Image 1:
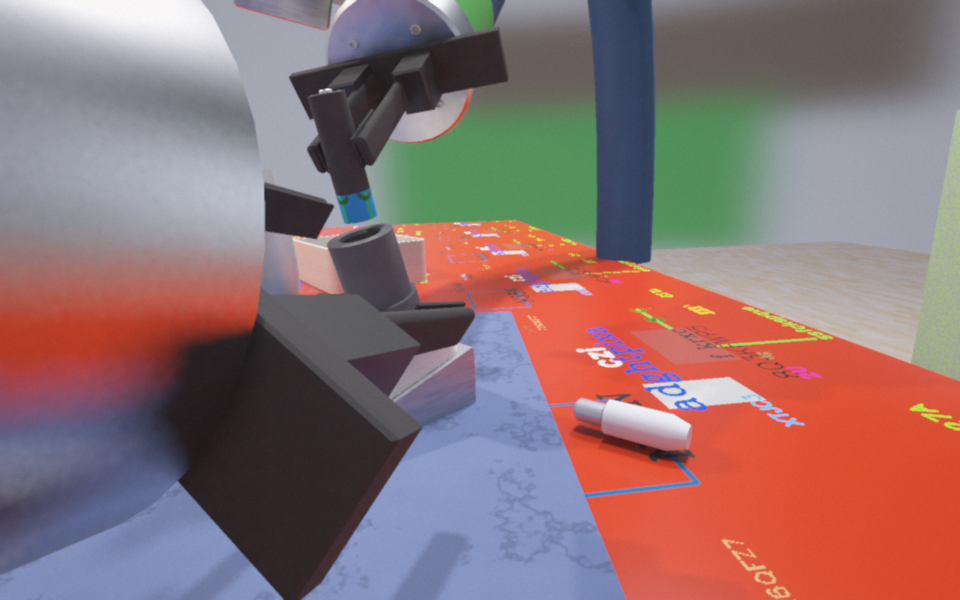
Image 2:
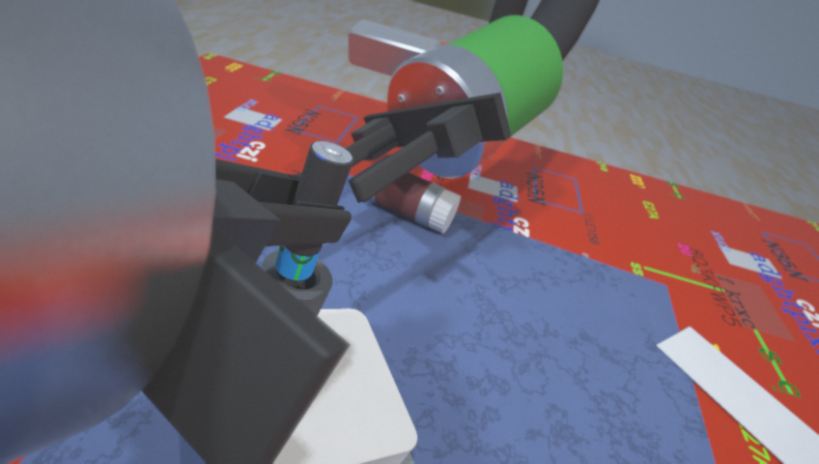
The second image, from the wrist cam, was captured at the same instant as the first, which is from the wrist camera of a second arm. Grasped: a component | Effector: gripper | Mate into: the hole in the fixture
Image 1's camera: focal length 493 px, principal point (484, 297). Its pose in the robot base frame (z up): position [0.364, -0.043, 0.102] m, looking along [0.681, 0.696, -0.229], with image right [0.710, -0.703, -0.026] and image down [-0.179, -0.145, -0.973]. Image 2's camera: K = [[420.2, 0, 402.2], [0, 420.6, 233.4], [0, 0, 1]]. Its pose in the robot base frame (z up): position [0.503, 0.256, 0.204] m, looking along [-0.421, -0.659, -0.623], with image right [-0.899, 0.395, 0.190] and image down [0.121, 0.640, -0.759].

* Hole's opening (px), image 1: (360, 235)
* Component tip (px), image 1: (360, 219)
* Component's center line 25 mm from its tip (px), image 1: (344, 159)
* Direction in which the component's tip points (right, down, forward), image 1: [0.17, 0.91, 0.38]
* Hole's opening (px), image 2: (298, 273)
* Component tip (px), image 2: (293, 267)
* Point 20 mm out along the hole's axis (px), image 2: (314, 234)
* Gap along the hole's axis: 5.3 mm
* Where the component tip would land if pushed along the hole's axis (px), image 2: (289, 277)
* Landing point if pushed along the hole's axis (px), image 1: (364, 231)

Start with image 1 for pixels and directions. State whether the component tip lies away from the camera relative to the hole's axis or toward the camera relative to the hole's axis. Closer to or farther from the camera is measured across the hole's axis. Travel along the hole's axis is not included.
Away

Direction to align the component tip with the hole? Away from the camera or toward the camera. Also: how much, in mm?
Toward, 4.4 mm

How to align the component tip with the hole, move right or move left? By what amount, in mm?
Left, 2.4 mm

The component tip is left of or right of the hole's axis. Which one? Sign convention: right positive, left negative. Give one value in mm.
2.4

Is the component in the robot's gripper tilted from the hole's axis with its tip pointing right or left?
Left

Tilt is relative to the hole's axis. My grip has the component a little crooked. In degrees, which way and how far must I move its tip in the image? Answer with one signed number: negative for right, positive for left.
-3°
